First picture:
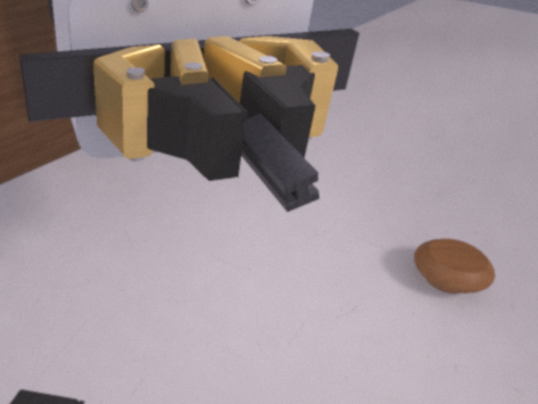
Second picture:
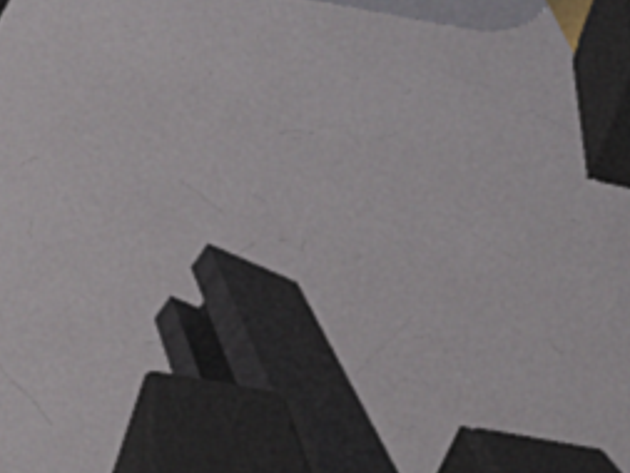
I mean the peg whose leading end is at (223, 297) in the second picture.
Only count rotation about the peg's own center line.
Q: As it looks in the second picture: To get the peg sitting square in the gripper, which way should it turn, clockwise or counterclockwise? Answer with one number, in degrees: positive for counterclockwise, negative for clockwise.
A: +16.7
